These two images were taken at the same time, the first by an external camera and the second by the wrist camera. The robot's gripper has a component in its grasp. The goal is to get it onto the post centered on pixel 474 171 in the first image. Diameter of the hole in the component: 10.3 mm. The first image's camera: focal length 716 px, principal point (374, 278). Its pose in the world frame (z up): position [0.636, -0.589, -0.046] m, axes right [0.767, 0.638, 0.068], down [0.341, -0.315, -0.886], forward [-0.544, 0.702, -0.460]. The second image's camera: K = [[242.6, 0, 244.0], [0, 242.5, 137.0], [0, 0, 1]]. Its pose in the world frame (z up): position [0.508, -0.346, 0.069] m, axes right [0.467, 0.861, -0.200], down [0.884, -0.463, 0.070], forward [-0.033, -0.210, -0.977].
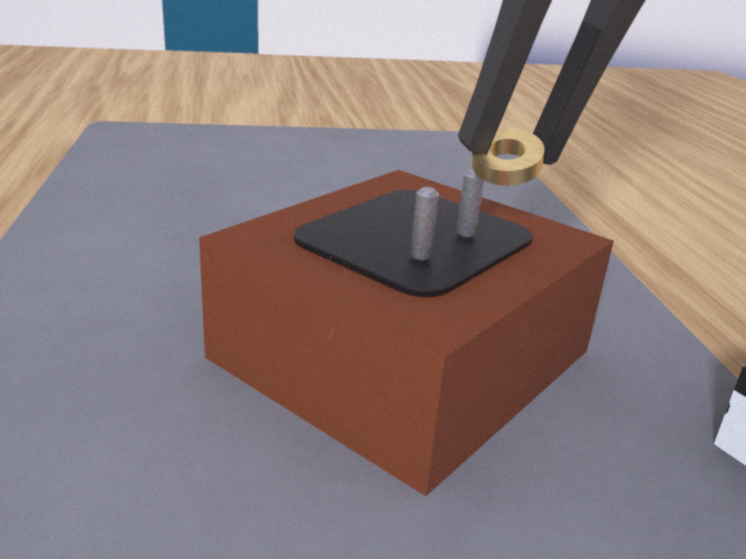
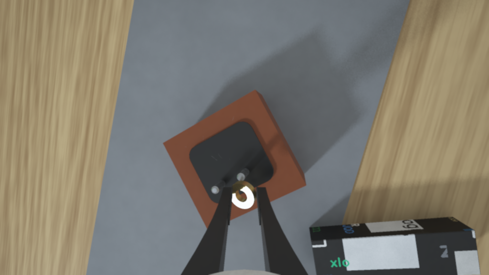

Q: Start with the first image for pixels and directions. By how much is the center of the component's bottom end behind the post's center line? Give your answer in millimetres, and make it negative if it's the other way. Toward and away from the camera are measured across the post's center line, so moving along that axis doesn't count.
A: -6.5
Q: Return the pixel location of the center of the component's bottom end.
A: (507, 164)
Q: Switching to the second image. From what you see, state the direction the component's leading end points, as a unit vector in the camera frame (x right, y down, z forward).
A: [0.45, -0.29, 0.85]
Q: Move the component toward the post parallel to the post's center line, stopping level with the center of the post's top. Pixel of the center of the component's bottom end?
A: (245, 190)
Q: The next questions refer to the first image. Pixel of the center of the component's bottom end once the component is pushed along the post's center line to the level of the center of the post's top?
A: (504, 181)
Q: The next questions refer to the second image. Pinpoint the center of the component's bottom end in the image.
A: (244, 192)
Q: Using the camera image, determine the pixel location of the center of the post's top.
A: (240, 177)
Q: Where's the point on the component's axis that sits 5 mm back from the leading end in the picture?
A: (241, 195)
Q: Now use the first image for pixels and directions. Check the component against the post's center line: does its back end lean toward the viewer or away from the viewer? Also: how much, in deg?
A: toward, 20°
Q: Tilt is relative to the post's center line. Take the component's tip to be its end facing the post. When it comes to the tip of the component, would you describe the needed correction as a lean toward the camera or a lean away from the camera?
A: Toward
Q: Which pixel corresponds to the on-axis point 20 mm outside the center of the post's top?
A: (483, 106)
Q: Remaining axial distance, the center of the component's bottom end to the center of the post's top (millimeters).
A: 5.4 mm
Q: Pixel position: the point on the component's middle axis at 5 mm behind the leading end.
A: (507, 150)
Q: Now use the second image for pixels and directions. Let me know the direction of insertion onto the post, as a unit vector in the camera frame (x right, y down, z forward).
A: [0.20, -0.07, 0.98]
